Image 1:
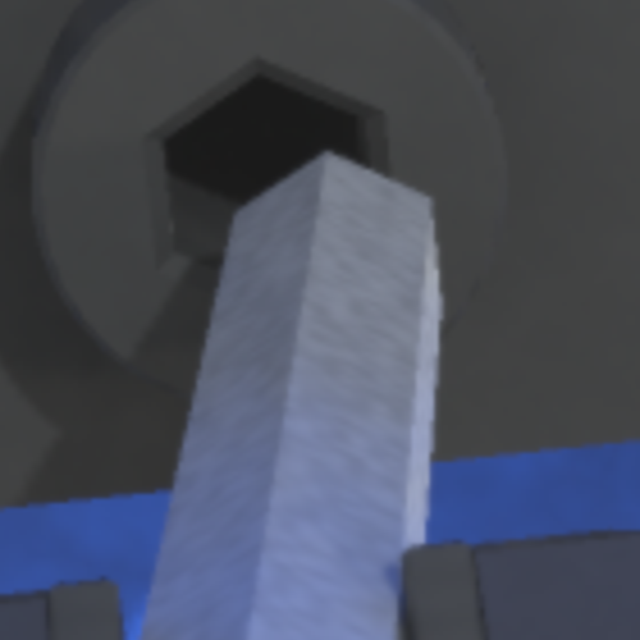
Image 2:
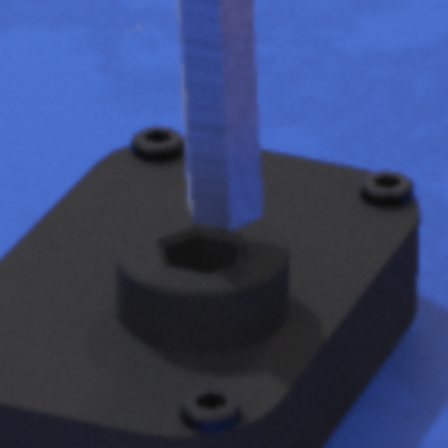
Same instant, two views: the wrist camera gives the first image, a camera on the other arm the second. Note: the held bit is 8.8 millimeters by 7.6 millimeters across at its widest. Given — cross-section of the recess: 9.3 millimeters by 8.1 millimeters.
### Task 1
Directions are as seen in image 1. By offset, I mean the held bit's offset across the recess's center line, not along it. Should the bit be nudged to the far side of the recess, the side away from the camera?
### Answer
No
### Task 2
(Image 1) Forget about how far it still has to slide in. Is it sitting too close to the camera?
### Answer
No
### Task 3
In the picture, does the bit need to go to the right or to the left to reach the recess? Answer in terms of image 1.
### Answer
It needs to go to the left.
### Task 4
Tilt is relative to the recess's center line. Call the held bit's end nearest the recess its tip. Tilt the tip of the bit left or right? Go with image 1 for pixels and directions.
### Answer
Left
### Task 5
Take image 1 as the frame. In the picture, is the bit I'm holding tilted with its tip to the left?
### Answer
No
